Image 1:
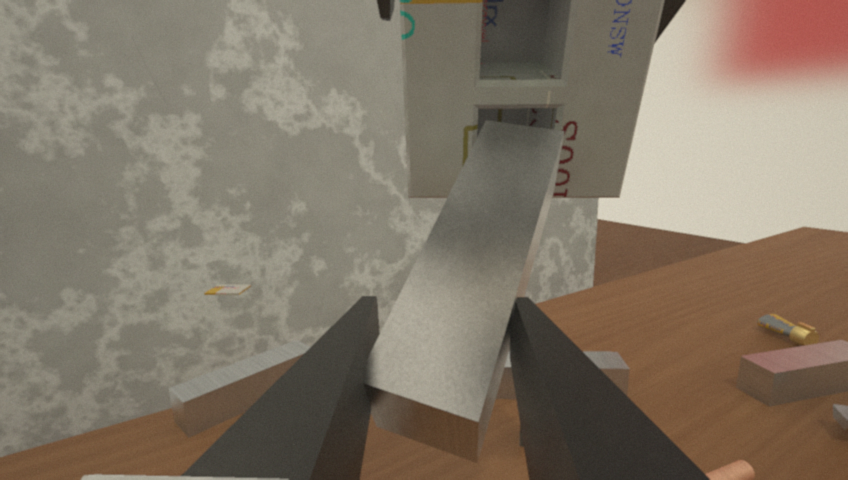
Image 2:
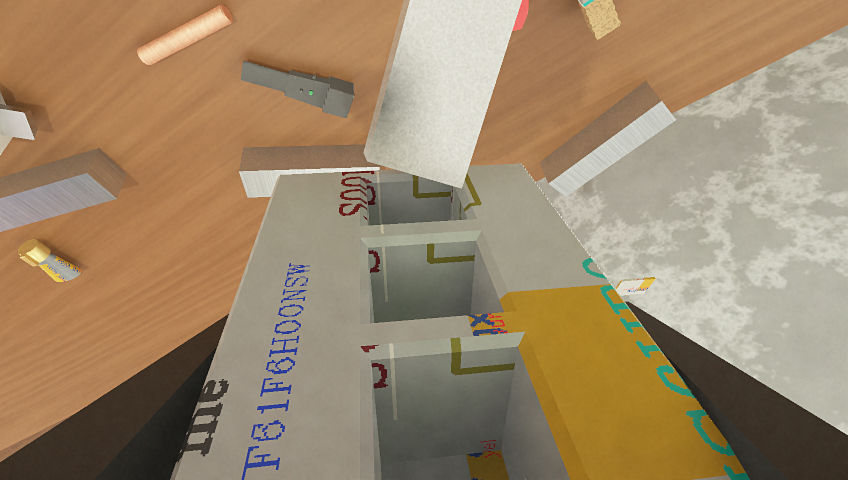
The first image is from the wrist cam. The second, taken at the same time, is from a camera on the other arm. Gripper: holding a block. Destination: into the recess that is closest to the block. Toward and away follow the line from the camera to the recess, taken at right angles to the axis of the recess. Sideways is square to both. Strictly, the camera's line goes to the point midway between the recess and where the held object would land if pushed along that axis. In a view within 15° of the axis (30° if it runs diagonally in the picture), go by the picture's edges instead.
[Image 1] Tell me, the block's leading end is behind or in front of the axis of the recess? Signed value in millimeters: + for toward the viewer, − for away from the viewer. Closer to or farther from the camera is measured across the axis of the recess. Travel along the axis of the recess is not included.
-1
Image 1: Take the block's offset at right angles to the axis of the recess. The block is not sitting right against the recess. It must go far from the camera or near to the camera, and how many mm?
Near to the camera, by 1 mm.
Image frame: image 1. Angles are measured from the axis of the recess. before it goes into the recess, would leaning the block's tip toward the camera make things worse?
yes
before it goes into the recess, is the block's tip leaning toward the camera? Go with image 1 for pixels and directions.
yes
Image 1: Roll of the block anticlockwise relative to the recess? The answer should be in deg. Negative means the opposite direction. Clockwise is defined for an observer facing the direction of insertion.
0
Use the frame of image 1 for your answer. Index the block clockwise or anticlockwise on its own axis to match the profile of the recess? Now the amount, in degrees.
0 deg
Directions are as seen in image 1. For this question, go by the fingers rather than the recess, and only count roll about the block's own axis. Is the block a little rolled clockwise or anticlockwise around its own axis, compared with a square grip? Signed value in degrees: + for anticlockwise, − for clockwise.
3
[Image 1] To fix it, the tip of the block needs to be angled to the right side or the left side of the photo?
It needs to be angled to the left side.
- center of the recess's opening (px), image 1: [514, 147]
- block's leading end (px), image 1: [521, 157]
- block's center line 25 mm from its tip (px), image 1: [494, 227]
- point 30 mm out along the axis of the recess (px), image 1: [534, 198]
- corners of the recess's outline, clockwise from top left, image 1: [478, 109], [558, 109], [548, 183], [475, 183]
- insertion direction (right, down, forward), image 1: [0.03, -0.52, 0.85]
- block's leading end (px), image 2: [409, 169]
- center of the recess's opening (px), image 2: [413, 195]
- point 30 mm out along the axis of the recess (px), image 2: [411, 40]
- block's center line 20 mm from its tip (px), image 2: [438, 69]
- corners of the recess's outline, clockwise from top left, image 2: [365, 177], [451, 173], [468, 215], [367, 222]
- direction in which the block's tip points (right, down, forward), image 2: [-0.29, 0.93, 0.22]
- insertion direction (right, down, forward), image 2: [-0.01, 0.83, 0.55]
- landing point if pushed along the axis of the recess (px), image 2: [409, 194]
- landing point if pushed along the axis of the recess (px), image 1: [517, 149]
